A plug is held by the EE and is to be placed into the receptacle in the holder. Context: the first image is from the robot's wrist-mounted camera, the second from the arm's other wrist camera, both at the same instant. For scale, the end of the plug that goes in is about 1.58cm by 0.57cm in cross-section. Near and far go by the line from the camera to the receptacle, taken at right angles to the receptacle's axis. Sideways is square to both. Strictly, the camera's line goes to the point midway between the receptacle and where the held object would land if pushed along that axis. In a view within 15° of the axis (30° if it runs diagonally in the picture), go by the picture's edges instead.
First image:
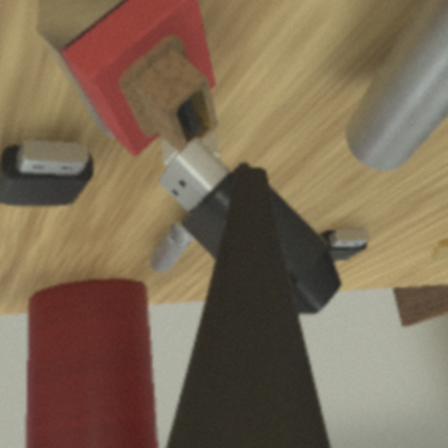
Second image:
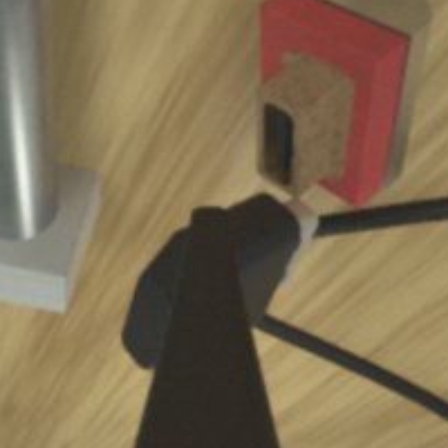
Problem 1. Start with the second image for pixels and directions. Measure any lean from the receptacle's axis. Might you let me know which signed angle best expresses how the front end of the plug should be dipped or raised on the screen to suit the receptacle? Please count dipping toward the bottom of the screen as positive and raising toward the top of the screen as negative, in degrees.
-10°
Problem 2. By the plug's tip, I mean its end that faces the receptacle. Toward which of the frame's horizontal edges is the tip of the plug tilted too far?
Toward the bottom edge
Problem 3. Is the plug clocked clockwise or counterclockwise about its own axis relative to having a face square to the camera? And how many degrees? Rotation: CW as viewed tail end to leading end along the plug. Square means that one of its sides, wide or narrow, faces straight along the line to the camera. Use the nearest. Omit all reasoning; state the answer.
Counterclockwise, 26°
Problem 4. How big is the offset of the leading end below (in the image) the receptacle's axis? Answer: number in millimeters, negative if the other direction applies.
+12.7
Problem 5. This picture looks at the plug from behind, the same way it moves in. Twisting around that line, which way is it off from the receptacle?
Clockwise.
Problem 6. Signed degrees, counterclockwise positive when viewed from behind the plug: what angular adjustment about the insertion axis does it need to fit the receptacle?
+7
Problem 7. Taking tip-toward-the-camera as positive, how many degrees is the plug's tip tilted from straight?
-16 degrees
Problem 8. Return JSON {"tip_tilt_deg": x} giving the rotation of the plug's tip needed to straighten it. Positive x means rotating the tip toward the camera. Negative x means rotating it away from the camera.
{"tip_tilt_deg": 16}
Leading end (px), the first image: (176, 159)
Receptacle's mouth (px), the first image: (194, 119)
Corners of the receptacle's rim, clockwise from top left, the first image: (174, 110), (201, 86), (212, 127), (188, 148)
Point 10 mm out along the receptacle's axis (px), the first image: (234, 155)
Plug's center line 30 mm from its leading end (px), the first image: (313, 297)
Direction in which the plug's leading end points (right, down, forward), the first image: [-0.71, -0.71, 0.04]
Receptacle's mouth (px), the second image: (277, 146)
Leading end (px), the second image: (291, 241)
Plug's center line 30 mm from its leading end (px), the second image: (145, 322)
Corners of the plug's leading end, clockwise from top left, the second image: (294, 192), (322, 216), (287, 286), (262, 263)
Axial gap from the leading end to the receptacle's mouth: 7.3 mm
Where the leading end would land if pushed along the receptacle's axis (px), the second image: (319, 214)
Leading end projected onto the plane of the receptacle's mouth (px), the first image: (145, 130)
